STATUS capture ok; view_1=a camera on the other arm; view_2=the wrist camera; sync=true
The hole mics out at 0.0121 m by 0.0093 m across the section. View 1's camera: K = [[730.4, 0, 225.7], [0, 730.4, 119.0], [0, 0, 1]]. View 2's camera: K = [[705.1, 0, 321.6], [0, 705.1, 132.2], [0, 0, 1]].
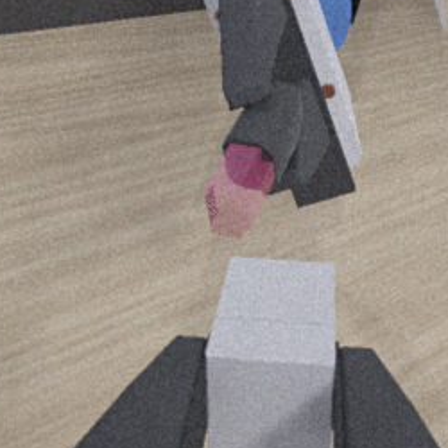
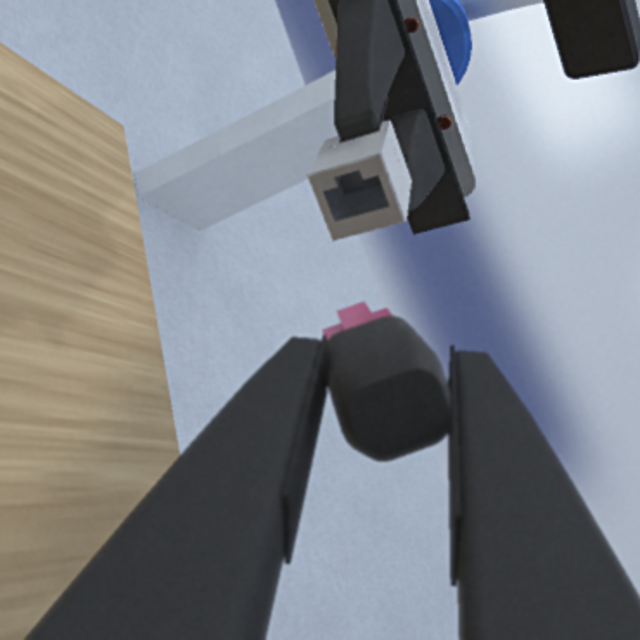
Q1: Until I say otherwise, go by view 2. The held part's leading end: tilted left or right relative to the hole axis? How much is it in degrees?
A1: Left, 9°
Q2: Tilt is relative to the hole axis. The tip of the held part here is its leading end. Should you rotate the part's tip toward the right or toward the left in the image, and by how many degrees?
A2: Toward the right, 9°
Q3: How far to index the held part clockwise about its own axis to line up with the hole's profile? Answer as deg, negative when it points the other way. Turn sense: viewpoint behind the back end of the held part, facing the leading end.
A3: -2
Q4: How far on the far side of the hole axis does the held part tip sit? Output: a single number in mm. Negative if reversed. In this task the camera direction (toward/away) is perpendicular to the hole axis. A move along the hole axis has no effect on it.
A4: +11.4
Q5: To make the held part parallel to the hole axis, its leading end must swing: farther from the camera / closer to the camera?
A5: Closer
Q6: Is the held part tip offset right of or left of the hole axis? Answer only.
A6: Right
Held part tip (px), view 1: (222, 216)
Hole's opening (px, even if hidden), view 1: (281, 304)
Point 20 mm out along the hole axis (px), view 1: (288, 242)
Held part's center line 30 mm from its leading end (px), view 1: (271, 122)
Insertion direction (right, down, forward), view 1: [-0.14, 0.33, -0.94]
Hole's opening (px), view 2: (356, 198)
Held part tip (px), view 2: (360, 336)
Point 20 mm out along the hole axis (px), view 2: (342, 242)
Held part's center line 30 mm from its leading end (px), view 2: (389, 393)
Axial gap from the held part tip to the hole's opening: 29.6 mm
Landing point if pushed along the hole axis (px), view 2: (376, 256)
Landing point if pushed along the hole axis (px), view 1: (196, 300)
